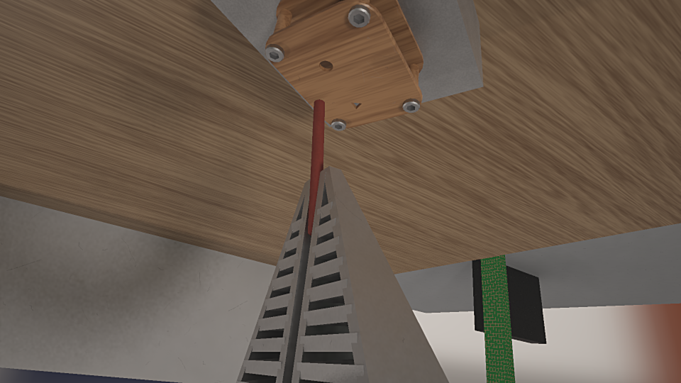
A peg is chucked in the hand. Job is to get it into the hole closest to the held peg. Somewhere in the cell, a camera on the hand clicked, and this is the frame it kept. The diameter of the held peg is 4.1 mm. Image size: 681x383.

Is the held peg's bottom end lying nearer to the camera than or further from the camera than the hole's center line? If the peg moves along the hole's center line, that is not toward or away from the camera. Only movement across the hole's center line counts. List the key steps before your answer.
Tip at (319, 102), hole at (326, 66)
Gap along the axis ≈ 13.5 mm
Pushed straight in, it lands at (324, 74)
Its miss has a component of 8.3 px further from the camera
Scale that way ≈ 1.96 px/mm
Offset = 8.3 / 1.96 = 4.2 mm
Final answer: further
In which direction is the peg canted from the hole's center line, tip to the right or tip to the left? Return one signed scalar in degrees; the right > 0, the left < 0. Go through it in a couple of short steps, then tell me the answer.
Tip at (319, 102)
30 mm back along its center line: (316, 172)
If it were straight, that would be at (305, 174)
The difference has a component of 10.8 px to the right
At about 3.11 px/mm, that's 10.8 / 3.11 = 3.5 mm
Its back end leans asin(3.5 / 30) = 7° that way, so its tip points to the left
Final answer: -7
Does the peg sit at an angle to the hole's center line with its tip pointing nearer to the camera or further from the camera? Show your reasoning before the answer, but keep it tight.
If it were straight, the peg would be seen about 51° from end-on
It's seen about 47° from end-on
Its back end leans 51 - 47 = 4° nearer to the camera, so its tip points further from the camera
Final answer: further
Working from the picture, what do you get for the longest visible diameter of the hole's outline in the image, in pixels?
14 px
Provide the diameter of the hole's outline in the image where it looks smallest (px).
10 px
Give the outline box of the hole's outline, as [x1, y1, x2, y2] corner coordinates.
[319, 60, 333, 71]
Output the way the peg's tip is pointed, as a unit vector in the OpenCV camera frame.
[0.00, -0.88, 0.48]
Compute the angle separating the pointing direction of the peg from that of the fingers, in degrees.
5 deg
